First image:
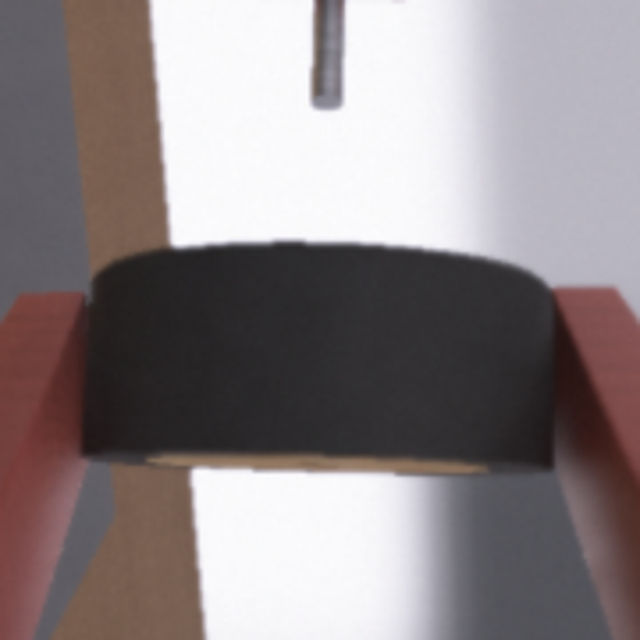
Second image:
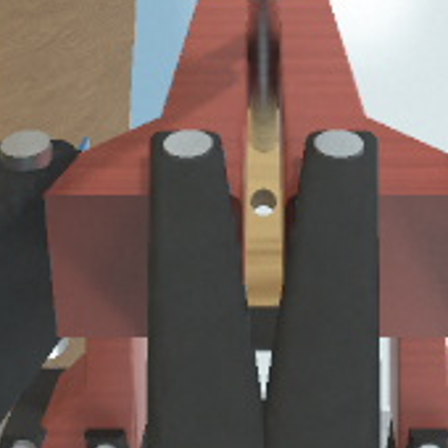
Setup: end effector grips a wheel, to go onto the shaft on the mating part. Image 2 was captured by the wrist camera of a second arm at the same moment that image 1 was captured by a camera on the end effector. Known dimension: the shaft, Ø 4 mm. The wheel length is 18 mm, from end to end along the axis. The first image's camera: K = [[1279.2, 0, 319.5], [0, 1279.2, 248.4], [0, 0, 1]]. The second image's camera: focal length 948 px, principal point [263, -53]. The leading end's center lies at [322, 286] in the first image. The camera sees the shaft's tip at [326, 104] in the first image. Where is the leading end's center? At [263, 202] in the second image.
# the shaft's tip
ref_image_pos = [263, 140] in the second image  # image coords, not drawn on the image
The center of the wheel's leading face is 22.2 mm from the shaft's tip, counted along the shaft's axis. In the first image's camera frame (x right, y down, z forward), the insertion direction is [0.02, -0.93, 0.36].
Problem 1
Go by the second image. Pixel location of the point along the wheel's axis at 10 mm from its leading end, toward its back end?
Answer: [263, 211]
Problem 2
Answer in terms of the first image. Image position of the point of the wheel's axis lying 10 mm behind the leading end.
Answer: [319, 383]
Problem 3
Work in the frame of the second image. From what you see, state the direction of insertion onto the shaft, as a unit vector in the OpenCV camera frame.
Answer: [0.00, -0.55, -0.83]
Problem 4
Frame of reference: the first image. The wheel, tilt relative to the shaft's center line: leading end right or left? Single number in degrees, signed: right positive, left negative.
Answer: 0
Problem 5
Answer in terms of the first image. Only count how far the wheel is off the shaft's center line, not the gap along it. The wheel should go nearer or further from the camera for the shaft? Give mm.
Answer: Further, 2.1 mm.
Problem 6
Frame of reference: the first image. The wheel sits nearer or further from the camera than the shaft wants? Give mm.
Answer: Nearer, 2.1 mm.
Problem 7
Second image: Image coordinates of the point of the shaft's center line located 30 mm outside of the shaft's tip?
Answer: [263, 204]
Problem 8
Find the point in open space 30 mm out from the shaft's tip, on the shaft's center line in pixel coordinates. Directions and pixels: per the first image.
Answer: [320, 365]
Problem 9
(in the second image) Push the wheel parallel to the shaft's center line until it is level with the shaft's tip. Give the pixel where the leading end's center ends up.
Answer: [263, 153]
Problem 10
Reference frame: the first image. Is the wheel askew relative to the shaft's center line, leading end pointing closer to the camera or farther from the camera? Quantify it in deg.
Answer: 9 deg closer
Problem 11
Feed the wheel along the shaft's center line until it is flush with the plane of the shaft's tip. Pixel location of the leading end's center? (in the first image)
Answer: [326, 94]
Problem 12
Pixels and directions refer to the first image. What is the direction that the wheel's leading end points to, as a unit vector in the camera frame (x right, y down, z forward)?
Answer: [0.03, -0.98, 0.21]
